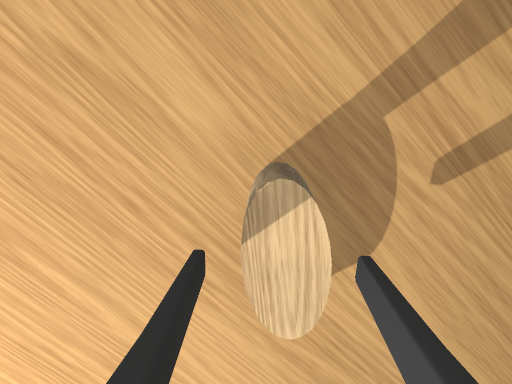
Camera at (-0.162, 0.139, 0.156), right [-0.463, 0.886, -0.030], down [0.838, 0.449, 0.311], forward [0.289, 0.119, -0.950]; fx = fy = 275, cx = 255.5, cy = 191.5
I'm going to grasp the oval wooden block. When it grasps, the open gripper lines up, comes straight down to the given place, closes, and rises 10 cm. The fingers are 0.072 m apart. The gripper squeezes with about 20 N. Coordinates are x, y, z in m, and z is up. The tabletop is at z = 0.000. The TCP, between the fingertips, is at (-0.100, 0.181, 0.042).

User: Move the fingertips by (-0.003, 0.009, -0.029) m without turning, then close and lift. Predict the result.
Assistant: It's held firmly, and lifts cleanly.
